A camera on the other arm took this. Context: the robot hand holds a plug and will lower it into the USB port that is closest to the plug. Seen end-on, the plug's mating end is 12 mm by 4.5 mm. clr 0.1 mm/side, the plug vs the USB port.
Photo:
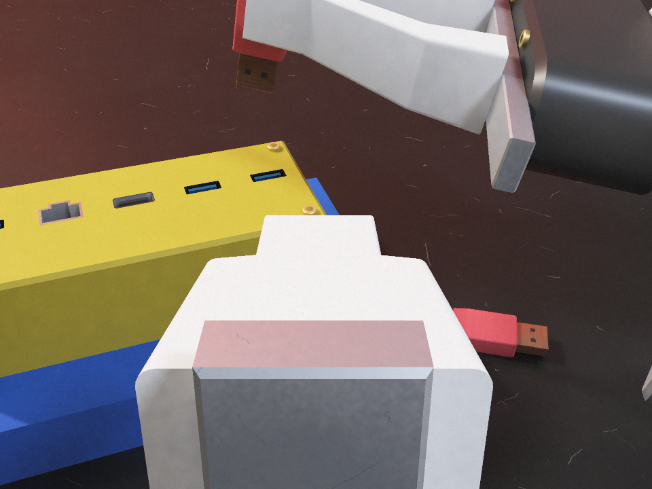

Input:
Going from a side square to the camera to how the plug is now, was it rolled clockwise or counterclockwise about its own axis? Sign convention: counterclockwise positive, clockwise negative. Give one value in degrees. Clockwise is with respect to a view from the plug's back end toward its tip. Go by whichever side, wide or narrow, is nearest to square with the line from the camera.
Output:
-9
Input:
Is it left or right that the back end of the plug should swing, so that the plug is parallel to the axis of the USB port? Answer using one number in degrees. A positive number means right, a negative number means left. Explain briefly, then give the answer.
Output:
Tip at (255, 86)
10 mm back along its center line: (259, 57)
If it were straight, that would be at (254, 57)
The difference has a component of 4.6 px right
At about 3.21 px/mm, that's 4.6 / 3.21 = 1.4 mm
Its back end leans asin(1.4 / 10) = 8° that way, so its tip points left
Answer: -8
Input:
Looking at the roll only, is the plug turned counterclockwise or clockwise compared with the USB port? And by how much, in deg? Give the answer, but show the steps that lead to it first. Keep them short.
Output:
Across its tip, its midline runs from (237, 82) to (273, 90)
Matched to the USB port, that would run from (237, 86) to (273, 86)
So it's rolled about 28° clockwise
Answer: 28° clockwise
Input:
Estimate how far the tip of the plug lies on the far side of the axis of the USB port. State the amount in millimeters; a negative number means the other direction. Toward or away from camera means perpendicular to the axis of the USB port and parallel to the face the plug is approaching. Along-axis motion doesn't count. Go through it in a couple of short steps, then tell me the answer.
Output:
Tip at (255, 86), USB port at (268, 175)
Gap along the axis ≈ 34.6 mm
Pushed straight in, it lands at (259, 175)
Its miss has a component of 0.6 px to the far side
Scale that way ≈ 1.62 px/mm
Offset = 0.6 / 1.62 = 0.4 mm
Answer: 0.4
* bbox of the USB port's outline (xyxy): [249, 168, 286, 182]
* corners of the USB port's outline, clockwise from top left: (249, 174), (282, 168), (286, 176), (253, 182)
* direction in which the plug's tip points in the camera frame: [-0.17, 0.75, 0.64]
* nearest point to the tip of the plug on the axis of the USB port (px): (265, 86)
